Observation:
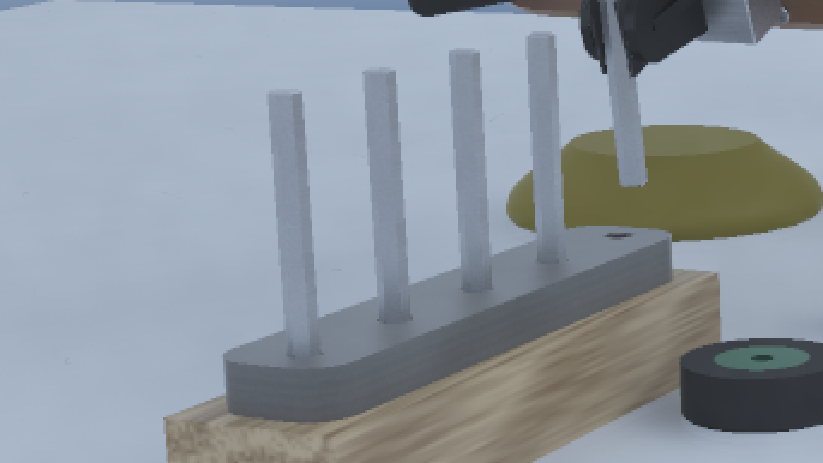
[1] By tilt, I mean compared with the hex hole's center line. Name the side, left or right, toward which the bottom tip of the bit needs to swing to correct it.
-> left
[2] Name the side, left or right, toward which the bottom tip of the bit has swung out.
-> right
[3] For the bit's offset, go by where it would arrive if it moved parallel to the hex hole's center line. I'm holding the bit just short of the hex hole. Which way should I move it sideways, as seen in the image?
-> Left.
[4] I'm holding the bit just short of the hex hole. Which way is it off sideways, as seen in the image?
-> Right.
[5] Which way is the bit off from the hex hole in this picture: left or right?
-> right
